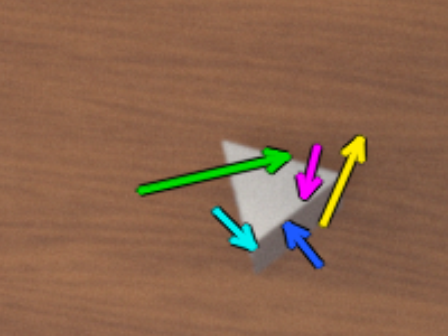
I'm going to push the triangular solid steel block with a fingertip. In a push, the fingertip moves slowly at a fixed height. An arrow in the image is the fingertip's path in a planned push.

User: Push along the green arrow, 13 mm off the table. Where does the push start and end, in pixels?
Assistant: From [141, 190] to [285, 156]

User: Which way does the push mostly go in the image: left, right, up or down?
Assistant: right

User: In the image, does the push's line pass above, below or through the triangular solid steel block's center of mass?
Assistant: Above it

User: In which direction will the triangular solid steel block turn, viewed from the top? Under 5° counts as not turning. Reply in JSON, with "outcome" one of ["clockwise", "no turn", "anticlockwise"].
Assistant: {"outcome": "clockwise"}
